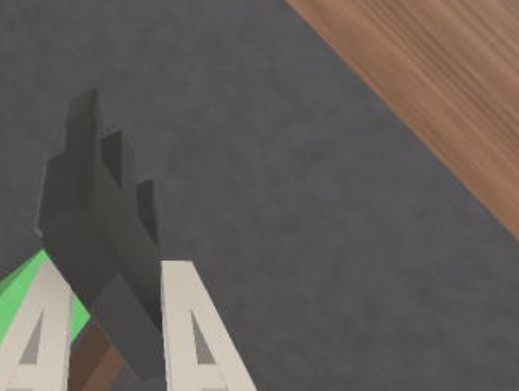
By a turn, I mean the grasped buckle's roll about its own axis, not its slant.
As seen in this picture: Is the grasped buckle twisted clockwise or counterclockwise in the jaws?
counterclockwise
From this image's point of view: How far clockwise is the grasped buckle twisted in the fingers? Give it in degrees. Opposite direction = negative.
-27.6
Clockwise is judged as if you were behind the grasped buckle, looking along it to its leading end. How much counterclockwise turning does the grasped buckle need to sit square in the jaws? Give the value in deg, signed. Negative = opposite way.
-27.6
